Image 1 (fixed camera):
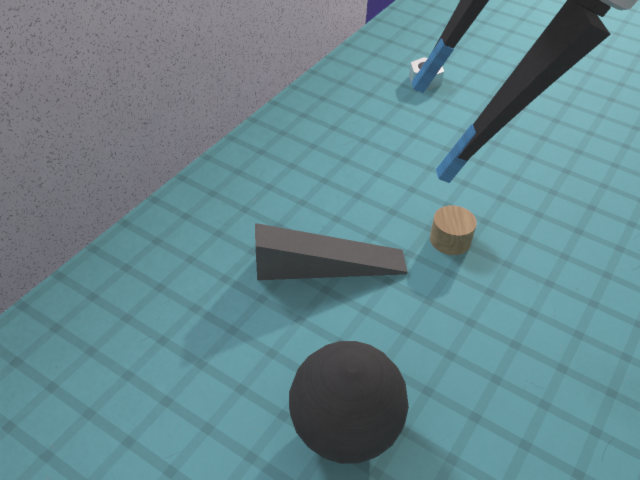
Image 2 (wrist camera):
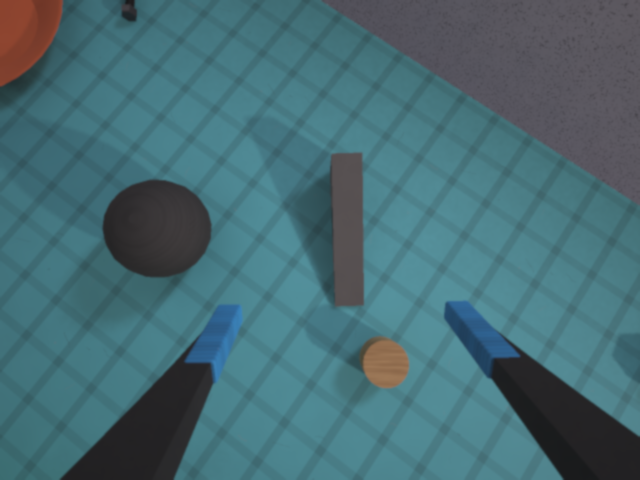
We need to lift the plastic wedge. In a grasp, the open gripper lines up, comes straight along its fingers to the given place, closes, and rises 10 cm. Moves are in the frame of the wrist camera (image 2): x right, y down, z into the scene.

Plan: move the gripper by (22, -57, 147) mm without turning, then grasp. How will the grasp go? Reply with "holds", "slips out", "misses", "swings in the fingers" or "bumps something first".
holds
